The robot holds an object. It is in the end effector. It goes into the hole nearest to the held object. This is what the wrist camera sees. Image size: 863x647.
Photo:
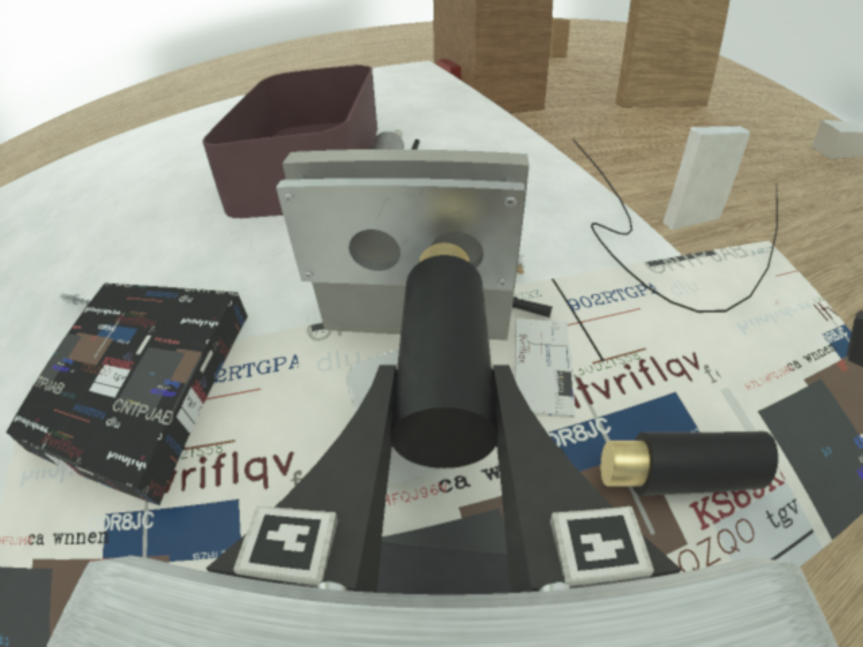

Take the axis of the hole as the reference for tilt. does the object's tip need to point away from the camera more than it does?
no
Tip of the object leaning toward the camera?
No
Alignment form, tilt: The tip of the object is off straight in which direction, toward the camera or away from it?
The tip is off straight by 7° away from the camera.
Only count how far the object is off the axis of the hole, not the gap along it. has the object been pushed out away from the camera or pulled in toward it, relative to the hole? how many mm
pulled in toward the camera, 3.4 mm
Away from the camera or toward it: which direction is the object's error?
Toward the camera.
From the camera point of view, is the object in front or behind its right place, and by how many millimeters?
In front, 3.4 mm
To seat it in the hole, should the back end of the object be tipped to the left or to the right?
left
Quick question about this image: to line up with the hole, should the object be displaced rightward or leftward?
It should be displaced rightward.
